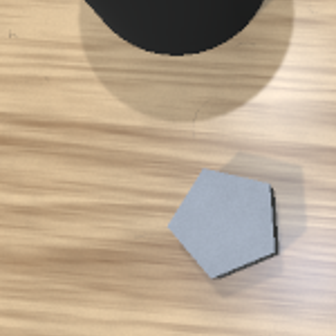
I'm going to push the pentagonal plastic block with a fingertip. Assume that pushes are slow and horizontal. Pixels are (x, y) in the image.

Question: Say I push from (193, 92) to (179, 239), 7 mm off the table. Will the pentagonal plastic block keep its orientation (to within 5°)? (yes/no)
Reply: no
